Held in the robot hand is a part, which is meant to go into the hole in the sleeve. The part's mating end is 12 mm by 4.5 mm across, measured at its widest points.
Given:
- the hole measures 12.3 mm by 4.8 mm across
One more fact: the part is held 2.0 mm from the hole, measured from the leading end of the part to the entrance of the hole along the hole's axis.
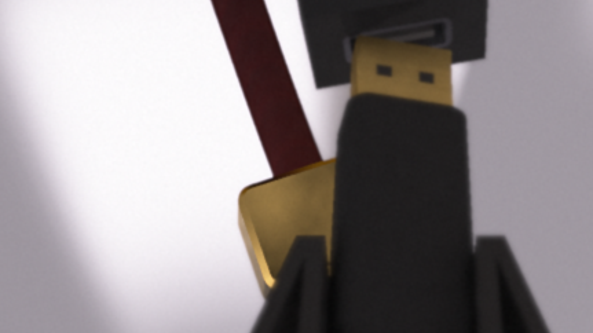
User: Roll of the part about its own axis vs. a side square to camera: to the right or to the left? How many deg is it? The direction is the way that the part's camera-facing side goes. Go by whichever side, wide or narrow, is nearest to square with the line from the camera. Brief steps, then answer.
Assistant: Across its tip, its midline runs from (354, 45) to (446, 61)
Square to the camera, that would run from (353, 53) to (448, 53)
So it's rolled about 13° to the right
=> right, 13°

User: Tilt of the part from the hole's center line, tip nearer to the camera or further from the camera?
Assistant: further

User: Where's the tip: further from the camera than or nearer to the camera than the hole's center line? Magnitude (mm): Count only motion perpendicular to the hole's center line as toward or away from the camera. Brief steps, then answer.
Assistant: Tip at (401, 53), hole at (398, 40)
Gap along the axis ≈ 2.0 mm
Pushed straight in, it lands at (398, 41)
Its miss has a component of 0.3 px further from the camera
Scale that way ≈ 4.47 px/mm
Offset = 0.3 / 4.47 = 0.1 mm
=> further, 0.1 mm

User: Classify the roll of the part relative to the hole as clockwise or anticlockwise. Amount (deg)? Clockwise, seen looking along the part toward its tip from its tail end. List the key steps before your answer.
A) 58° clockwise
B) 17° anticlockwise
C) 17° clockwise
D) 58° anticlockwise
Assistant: Across its tip, its midline runs from (354, 45) to (446, 61)
Matched to the hole, that would run from (354, 55) to (448, 51)
So it's rolled about 17° clockwise
=> C

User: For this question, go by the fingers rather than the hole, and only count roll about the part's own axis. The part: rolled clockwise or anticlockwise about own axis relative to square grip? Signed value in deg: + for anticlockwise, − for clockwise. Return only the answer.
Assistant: -13

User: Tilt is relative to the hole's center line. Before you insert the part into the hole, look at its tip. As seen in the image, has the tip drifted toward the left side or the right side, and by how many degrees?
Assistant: The right side, 9 degrees

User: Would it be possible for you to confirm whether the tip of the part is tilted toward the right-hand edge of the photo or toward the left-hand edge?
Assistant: It is tilted toward the right-hand edge.
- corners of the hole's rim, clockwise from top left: (349, 38), (445, 21), (445, 42), (352, 59)
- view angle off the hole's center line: 55°
